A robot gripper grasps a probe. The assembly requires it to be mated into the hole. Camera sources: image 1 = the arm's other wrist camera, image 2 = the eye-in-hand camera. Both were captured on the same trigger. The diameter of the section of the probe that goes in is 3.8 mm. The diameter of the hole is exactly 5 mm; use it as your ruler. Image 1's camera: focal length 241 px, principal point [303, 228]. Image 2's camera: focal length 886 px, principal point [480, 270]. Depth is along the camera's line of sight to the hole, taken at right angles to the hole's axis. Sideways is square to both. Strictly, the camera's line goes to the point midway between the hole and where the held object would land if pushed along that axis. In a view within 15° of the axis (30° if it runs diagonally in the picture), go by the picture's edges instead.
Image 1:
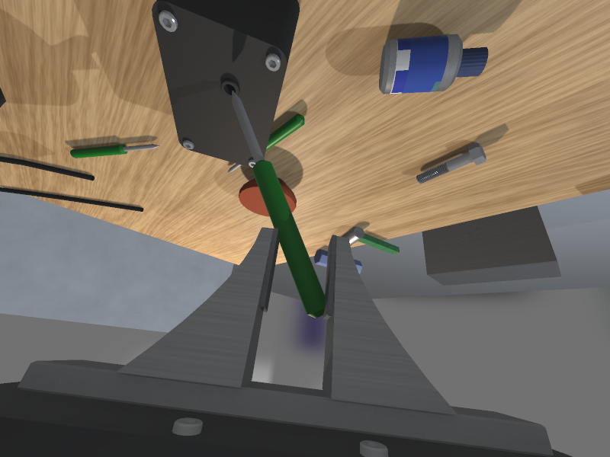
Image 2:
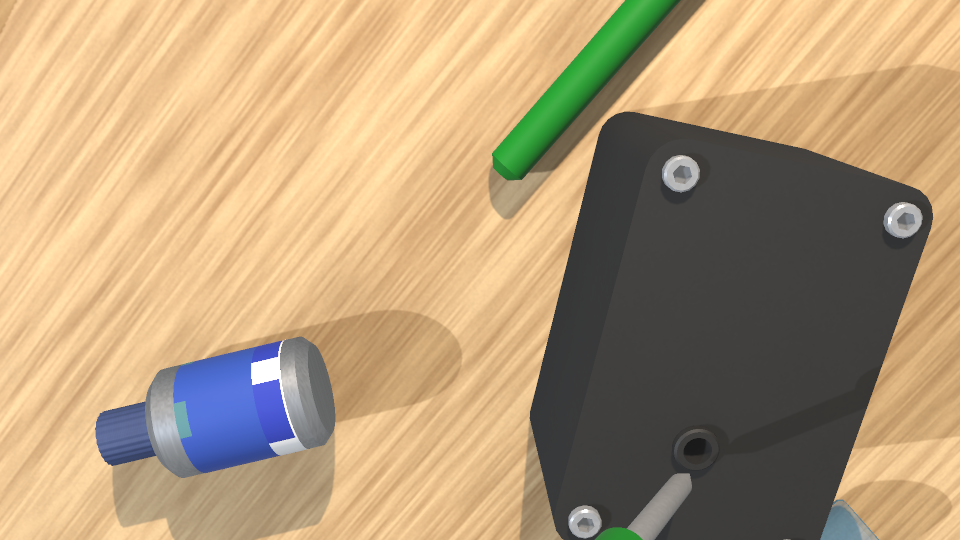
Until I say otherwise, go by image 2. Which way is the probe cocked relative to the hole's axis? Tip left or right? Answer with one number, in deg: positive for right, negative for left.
20
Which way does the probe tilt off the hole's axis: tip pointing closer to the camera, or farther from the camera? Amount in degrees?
24° farther
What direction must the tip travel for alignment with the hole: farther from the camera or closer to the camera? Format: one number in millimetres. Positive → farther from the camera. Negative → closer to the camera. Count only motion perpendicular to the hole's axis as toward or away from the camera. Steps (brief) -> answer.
Image 2: tip at [688, 475], hole at [697, 451]
Image 1: tip at [232, 91], hole at [229, 89]
Let g be the gap along the axis, d the offset away from image 2's camera, and s the offset to the right in image 2
s ≈ -3.4 mm
In image 2 it looks 2.6 mm out along the axis: 0.53 g + 0.85 d + 0.02 s = 2.6
In image 1 it looks -0.1 mm out along the axis: 0.64 g - 0.42 d + 0.64 s = -0.1
Solving: g = 3.8 mm, d = 0.8 mm
=> -0.8
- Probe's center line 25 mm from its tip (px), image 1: [251, 140]
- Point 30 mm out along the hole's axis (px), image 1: [210, 140]
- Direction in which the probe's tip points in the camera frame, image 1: [-0.37, -0.91, 0.21]
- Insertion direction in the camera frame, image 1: [0.11, -0.89, 0.44]
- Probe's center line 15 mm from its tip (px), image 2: [665, 503]
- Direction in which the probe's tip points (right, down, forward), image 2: [0.44, -0.08, 0.89]
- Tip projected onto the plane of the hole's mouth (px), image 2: [682, 464]
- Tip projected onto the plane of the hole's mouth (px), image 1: [234, 85]
